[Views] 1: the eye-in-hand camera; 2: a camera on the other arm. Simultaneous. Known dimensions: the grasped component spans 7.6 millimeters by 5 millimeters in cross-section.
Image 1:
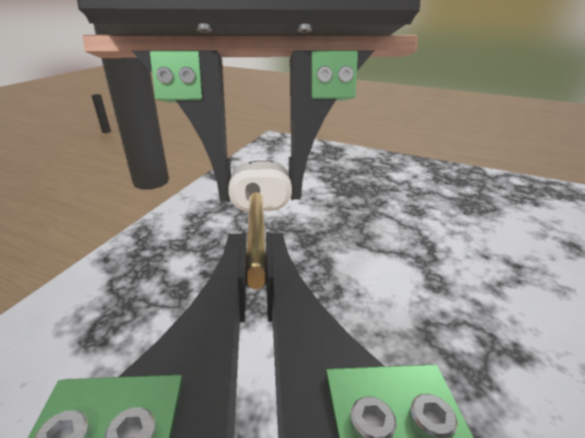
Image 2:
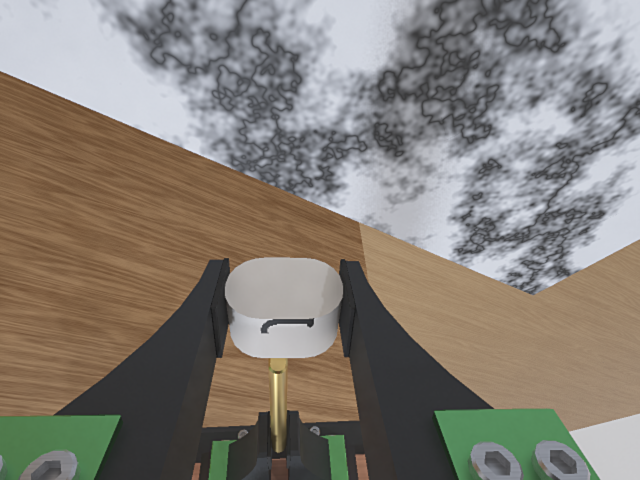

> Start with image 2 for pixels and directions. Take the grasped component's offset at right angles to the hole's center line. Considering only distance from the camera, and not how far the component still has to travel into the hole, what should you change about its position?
Move it farther from the camera
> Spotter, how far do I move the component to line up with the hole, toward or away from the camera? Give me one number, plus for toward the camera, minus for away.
-0.6 mm
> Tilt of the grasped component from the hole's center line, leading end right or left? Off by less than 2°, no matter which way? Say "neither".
neither
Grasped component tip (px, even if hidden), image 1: (256, 201)
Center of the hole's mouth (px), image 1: (252, 192)
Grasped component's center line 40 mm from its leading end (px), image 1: (256, 257)
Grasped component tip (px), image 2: (278, 359)
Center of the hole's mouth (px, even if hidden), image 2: (271, 331)
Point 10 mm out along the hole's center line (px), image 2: (272, 355)
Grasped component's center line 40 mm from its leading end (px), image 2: (278, 428)
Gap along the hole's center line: 11.2 mm
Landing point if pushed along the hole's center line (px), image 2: (277, 333)
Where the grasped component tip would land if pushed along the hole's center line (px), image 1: (256, 191)
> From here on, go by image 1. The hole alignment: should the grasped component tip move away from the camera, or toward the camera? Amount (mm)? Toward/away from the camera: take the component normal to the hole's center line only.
Away, 0.6 mm
